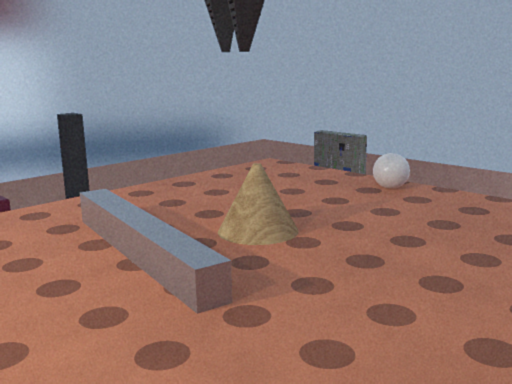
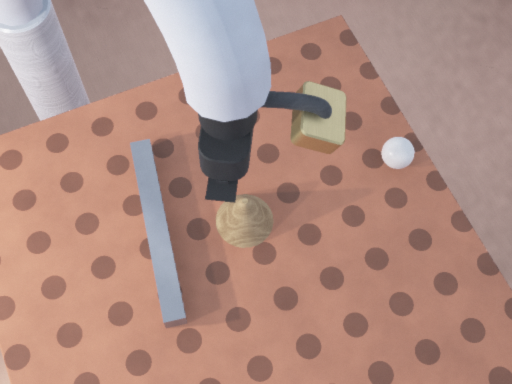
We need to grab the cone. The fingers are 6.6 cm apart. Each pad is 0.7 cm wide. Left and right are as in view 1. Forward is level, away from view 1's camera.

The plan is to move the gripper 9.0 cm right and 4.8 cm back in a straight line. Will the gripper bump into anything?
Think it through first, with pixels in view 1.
Path of the gripper's tip: [234, 52] to [359, 49]
Height above the table: 15.1 cm to 15.1 cm
Nothing is in the way.
Answer: No.
